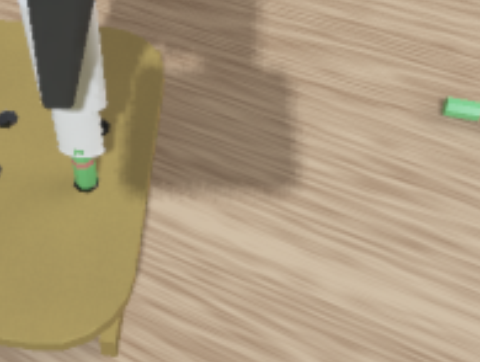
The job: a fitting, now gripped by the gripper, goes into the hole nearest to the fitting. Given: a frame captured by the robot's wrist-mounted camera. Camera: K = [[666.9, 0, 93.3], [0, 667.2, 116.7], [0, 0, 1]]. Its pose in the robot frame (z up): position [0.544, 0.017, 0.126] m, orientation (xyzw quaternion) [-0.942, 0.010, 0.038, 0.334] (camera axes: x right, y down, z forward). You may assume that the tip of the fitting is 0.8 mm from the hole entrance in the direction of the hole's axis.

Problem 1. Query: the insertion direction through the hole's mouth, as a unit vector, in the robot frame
[0.00, 0.00, -1.00]
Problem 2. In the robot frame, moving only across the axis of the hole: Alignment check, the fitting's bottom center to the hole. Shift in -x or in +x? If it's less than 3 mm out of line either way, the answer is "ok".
ok
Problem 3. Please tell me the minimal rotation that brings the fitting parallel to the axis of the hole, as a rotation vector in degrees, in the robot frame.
[0, 0, 0]
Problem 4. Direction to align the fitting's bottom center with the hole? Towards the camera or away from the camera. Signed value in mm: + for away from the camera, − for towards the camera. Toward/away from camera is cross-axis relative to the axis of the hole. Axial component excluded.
0.1
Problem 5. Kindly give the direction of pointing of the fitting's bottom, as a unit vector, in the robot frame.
[0.01, 0.00, -1.00]
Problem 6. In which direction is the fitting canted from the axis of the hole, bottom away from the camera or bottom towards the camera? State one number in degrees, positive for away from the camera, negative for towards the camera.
0
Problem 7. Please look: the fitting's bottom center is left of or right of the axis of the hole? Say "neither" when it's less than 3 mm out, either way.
neither
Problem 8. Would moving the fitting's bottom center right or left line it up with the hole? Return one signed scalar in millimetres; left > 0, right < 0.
0.1
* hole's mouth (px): [86, 182]
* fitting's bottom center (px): [86, 180]
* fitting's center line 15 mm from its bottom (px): [79, 136]
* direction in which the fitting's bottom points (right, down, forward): [0.08, 0.63, 0.78]
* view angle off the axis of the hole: 34 deg
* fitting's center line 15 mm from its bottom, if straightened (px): [79, 135]
